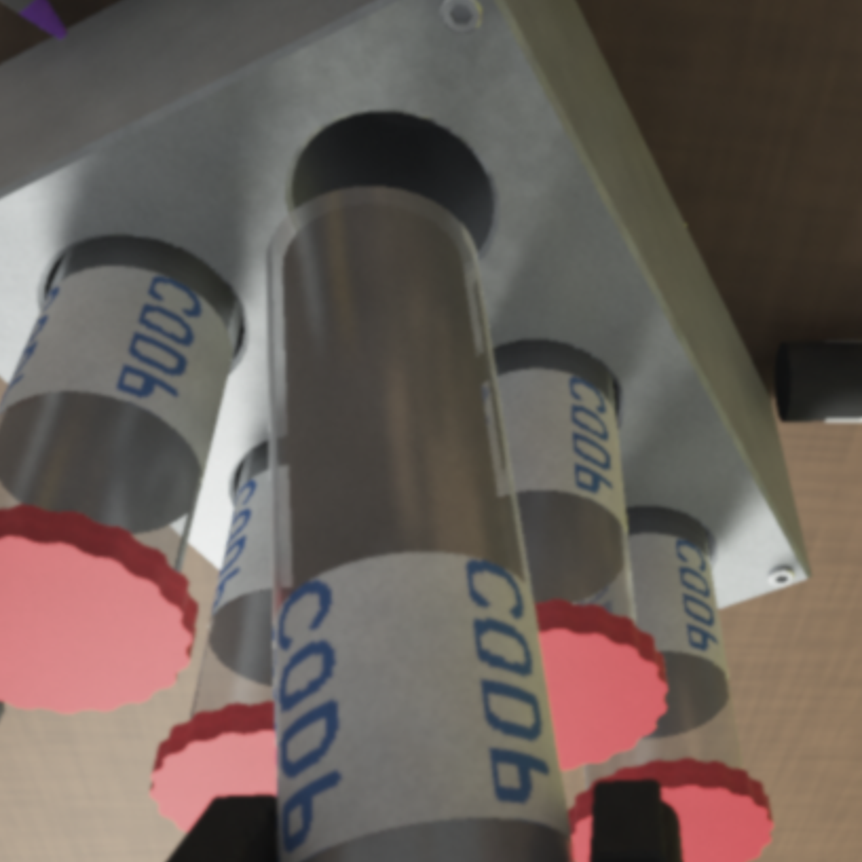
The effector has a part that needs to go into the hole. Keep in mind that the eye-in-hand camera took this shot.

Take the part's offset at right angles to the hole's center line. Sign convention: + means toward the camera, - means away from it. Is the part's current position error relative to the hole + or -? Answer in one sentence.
The error is +.
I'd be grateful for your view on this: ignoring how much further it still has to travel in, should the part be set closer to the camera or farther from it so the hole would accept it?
farther
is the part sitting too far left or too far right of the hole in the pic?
too far left
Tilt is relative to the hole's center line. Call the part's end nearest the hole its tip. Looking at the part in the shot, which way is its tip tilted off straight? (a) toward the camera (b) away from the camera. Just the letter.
a
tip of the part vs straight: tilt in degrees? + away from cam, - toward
-7°
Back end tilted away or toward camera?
away
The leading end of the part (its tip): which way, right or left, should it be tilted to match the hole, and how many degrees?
Right, 8°
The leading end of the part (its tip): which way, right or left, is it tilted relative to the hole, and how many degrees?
Left, 8°
